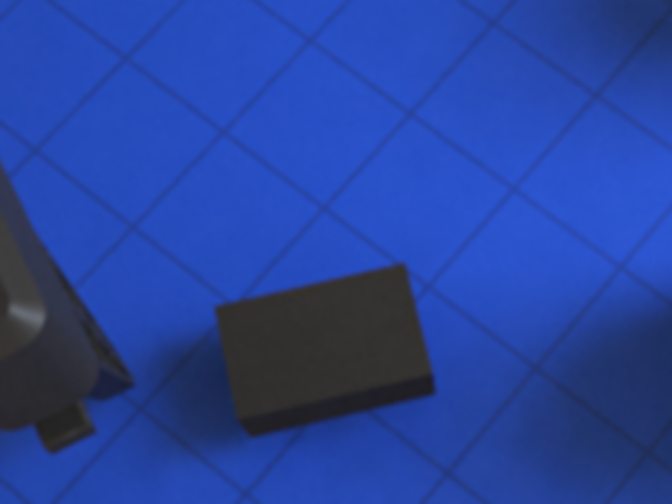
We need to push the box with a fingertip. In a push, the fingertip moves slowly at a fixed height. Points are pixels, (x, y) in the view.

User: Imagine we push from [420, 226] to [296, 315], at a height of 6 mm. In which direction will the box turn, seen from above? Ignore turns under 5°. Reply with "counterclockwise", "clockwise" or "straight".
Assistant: counterclockwise
